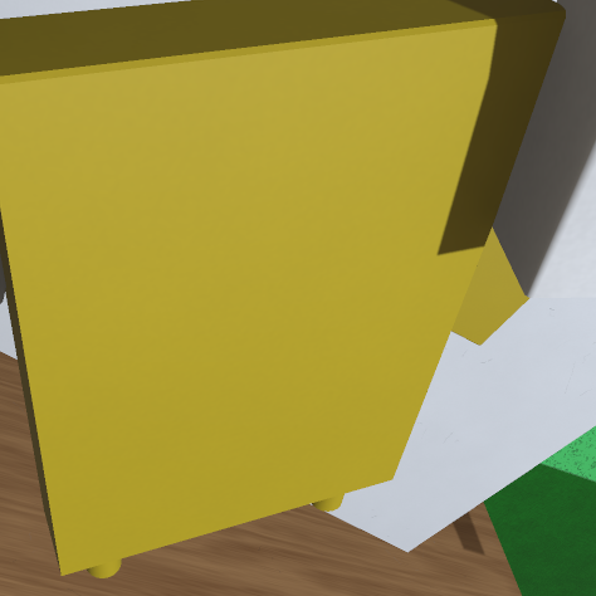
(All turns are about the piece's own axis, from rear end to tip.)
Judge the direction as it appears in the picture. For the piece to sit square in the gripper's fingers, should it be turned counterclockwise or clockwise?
Clockwise

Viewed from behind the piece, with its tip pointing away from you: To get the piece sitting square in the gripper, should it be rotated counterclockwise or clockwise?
Clockwise

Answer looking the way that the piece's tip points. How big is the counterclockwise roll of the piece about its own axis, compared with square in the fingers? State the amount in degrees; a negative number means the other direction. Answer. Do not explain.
19
